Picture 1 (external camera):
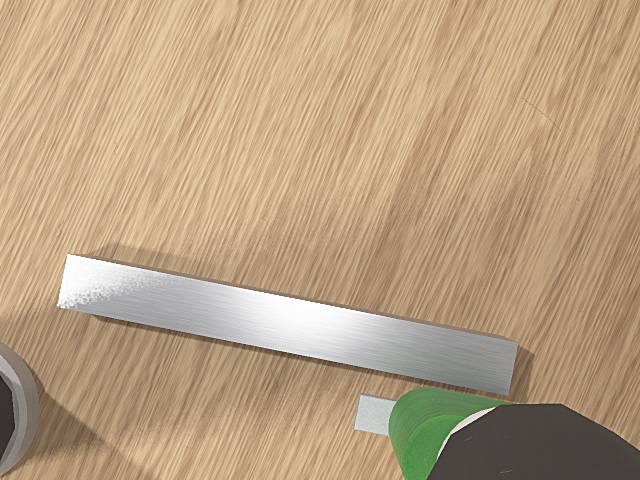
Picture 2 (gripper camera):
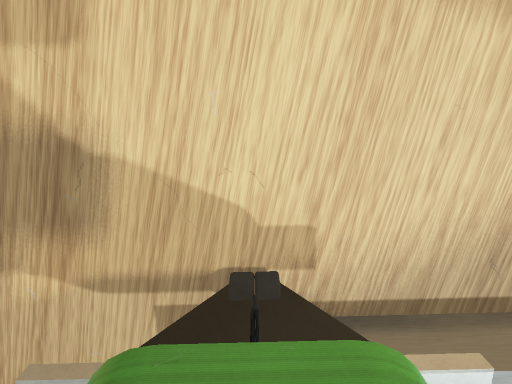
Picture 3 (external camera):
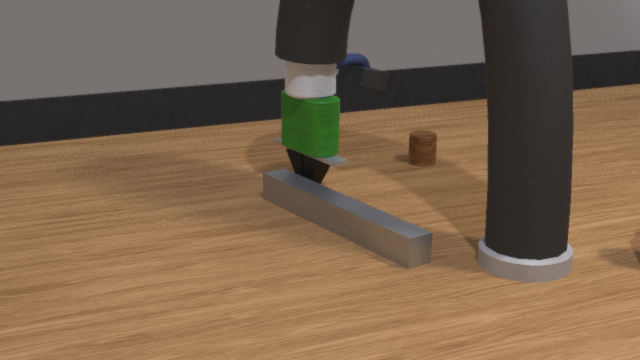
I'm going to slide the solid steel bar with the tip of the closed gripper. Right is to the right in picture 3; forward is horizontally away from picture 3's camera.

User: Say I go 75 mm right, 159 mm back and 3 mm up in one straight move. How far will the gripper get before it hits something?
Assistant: About 49 mm
